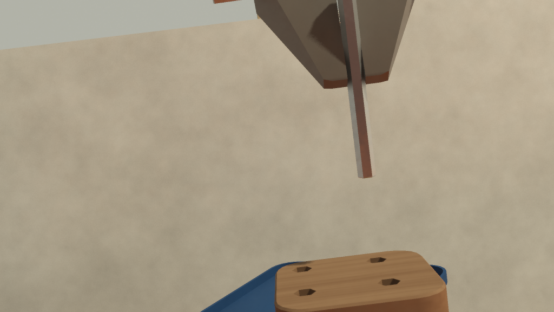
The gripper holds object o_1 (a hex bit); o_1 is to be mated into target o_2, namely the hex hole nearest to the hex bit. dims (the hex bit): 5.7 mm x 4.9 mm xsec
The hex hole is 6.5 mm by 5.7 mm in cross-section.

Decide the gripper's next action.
It's lined up and straight, so slide it straight in.
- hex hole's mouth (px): (376, 260)
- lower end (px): (367, 177)
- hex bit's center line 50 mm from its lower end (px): (348, 16)
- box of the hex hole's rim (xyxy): [366, 257, 386, 263]
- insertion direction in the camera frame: [0.13, 0.99, 0.10]
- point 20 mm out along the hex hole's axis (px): (369, 198)
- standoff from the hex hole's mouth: 27 mm
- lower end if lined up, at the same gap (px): (366, 176)
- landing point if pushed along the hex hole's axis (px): (376, 260)
